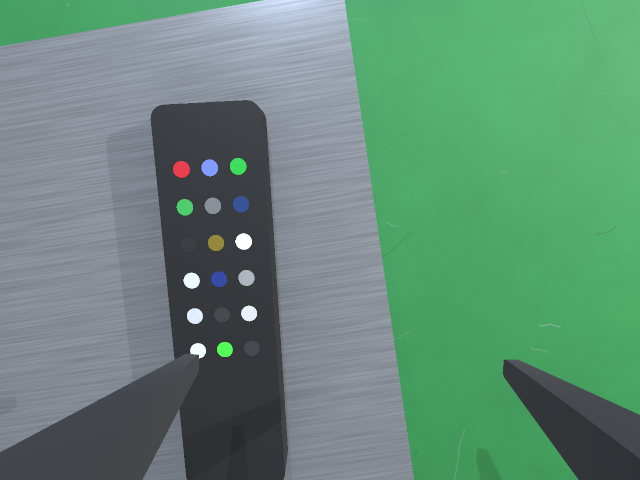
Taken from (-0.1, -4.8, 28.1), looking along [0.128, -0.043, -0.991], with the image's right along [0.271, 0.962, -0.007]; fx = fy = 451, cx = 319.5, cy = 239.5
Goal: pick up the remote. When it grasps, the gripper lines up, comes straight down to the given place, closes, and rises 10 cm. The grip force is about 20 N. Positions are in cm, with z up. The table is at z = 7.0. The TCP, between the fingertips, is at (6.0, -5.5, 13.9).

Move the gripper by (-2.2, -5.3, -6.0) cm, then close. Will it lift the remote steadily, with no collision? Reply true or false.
true

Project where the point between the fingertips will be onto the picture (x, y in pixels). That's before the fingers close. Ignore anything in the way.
(219, 297)

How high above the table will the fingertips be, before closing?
0.9 cm
